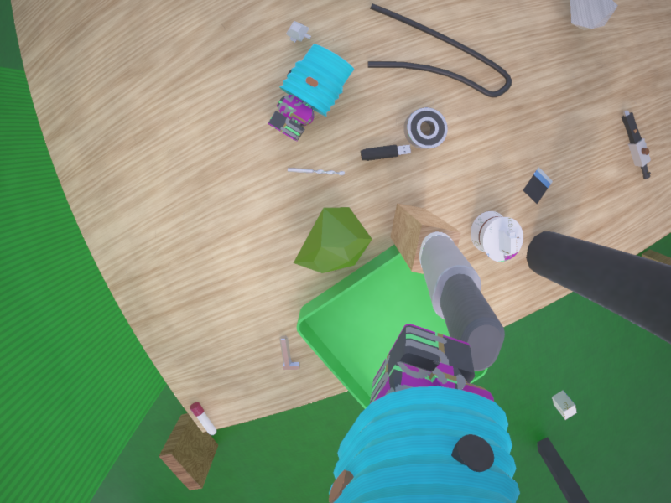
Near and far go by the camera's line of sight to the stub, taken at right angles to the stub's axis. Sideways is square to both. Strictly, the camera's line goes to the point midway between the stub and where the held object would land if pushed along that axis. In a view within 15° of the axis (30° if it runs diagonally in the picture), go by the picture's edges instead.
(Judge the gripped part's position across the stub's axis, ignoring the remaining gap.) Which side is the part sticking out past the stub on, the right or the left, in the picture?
left
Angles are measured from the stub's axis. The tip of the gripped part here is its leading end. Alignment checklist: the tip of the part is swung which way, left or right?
right
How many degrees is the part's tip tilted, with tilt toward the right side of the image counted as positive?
6°
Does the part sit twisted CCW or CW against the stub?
It sits twisted 10° CW.
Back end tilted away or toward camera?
away
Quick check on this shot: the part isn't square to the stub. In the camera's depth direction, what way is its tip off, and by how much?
Toward the camera, 11°
